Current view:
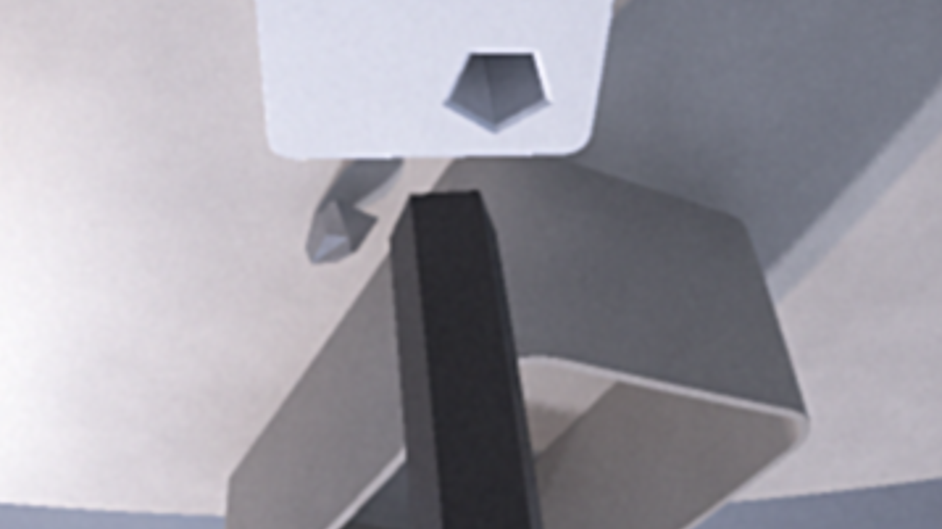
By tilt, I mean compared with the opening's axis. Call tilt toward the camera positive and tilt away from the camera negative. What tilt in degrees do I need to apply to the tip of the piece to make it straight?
-1.7°
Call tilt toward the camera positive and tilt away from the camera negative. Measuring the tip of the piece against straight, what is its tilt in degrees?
+1.7°
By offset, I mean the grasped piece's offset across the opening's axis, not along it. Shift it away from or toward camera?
Away
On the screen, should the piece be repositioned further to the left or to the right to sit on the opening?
It should be repositioned further to the right.
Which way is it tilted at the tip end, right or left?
left
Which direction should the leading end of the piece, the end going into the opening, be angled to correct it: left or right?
right
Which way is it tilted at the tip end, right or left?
left
